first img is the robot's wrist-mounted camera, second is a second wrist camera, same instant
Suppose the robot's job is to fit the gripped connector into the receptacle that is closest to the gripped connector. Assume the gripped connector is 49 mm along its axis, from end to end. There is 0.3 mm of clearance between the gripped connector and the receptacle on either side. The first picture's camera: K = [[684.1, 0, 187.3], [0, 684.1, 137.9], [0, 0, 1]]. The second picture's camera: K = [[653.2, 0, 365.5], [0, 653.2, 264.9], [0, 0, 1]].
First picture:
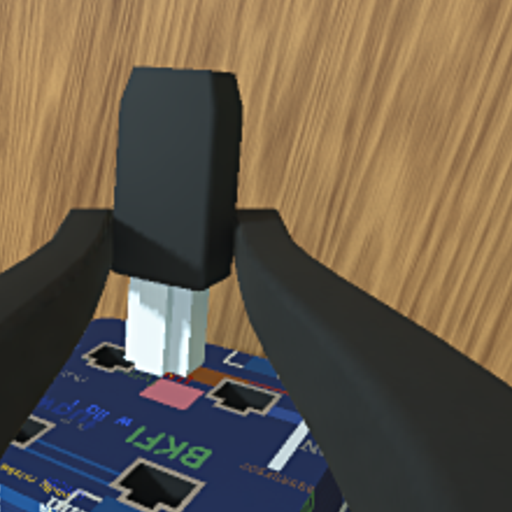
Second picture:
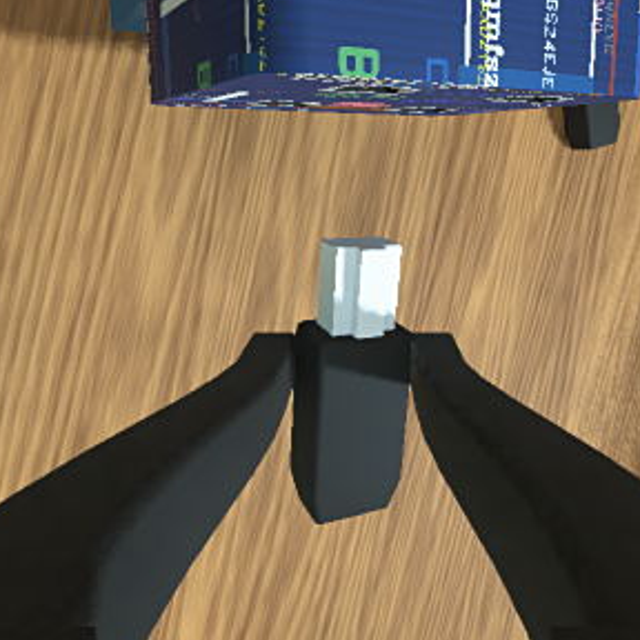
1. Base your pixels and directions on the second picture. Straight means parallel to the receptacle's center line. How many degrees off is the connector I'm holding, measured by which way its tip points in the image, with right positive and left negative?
4°
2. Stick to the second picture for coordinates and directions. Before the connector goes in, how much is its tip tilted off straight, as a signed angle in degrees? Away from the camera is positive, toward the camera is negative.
-5°
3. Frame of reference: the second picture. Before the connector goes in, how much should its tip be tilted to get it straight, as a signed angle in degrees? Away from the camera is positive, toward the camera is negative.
+5°
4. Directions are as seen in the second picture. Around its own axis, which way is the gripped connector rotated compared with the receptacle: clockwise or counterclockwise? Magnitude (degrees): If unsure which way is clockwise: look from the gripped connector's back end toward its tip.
4° counterclockwise
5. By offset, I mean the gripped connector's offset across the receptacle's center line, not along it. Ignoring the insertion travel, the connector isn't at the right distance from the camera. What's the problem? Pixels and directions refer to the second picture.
It's too close to the camera.
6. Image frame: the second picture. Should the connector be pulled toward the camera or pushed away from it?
pushed
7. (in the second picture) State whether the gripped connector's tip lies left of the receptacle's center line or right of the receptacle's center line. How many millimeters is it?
1.5 mm left
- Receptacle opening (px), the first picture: (157, 484)
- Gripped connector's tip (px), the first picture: (164, 362)
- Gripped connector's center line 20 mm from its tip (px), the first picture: (172, 245)
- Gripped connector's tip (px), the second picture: (361, 241)
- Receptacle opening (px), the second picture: (370, 90)
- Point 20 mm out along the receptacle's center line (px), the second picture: (370, 212)
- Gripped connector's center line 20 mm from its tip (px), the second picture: (353, 354)
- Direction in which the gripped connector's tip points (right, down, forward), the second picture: [0.07, -0.97, -0.25]
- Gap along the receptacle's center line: 24.6 mm
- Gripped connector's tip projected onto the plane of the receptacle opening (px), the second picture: (361, 88)
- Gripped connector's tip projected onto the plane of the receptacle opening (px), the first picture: (165, 493)
